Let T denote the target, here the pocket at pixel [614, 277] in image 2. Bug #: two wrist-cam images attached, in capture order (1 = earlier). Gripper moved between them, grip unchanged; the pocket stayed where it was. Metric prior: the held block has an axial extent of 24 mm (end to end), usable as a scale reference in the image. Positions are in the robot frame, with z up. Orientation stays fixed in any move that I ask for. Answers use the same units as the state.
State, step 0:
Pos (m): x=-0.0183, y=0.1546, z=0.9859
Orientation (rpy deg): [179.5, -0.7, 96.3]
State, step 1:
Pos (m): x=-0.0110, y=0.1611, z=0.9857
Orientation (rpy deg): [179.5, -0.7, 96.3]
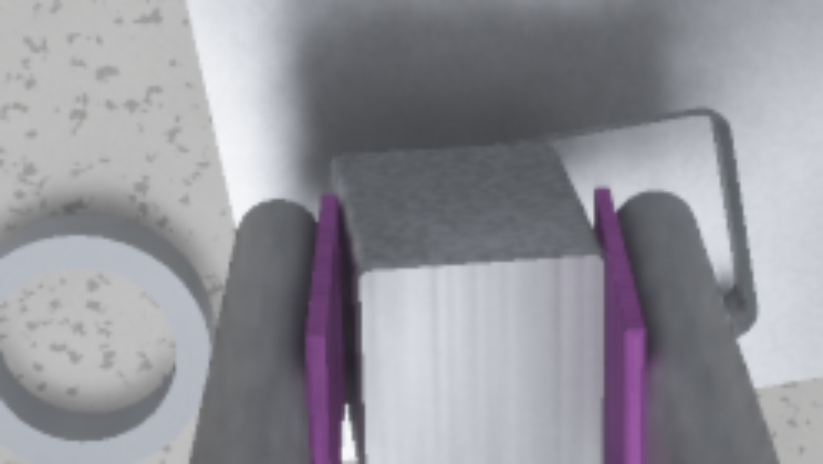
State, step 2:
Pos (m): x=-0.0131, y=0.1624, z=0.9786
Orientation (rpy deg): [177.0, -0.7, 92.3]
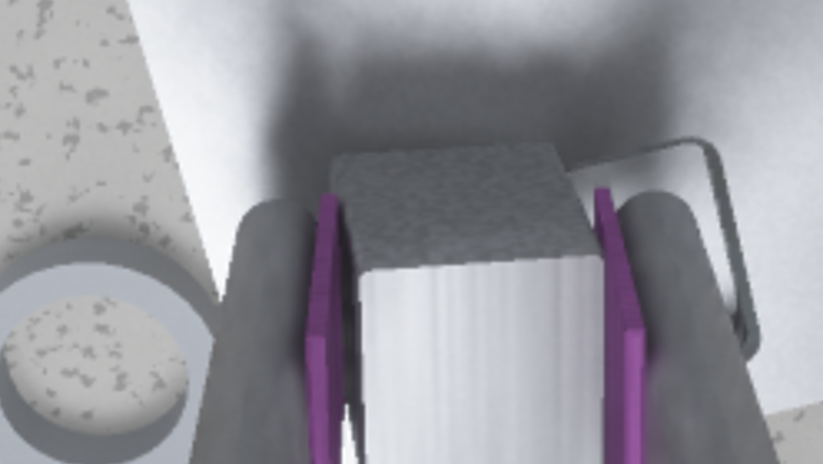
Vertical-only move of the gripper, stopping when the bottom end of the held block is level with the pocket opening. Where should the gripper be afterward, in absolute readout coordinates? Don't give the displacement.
x=-0.0131, y=0.1624, z=0.9774

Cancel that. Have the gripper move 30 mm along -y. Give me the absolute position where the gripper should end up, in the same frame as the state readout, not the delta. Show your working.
Now at x=-0.0131, y=0.1624, z=0.9786
Move by x=0.0000, y=-0.0300, z=0.0000
x: -0.0131 + 0.0000 = -0.0131
y: 0.1624 - 0.0300 = 0.1324
z: 0.9786 + 0.0000 = 0.9786
=> x=-0.0131, y=0.1324, z=0.9786
